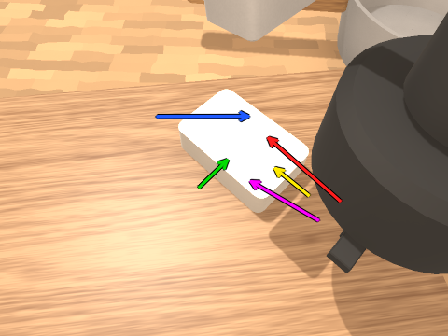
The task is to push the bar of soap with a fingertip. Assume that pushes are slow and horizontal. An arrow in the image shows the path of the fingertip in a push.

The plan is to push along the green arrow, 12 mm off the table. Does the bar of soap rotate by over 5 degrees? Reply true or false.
false
